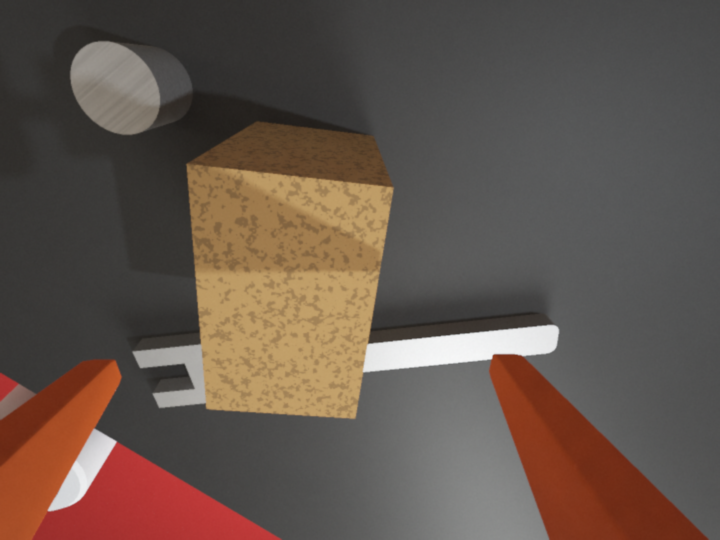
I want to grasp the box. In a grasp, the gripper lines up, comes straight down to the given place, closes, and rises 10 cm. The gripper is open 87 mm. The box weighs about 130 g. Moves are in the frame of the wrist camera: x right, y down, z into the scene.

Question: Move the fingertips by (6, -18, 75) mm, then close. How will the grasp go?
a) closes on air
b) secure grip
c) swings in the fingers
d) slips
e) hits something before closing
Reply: e
